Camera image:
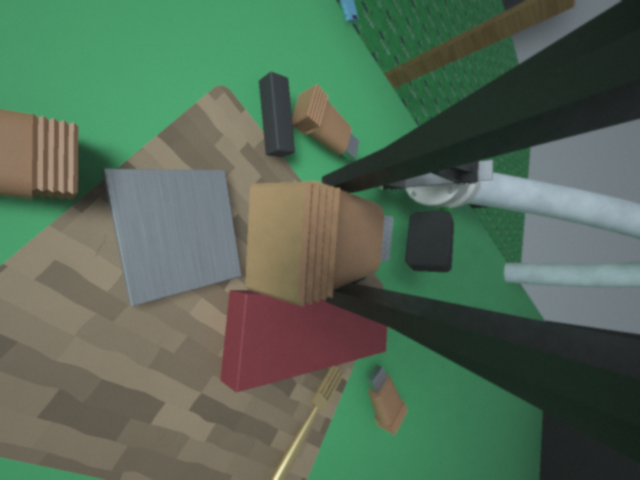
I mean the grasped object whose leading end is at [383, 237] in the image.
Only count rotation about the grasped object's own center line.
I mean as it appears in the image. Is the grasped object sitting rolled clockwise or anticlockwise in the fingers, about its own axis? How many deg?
Clockwise, 6.8°
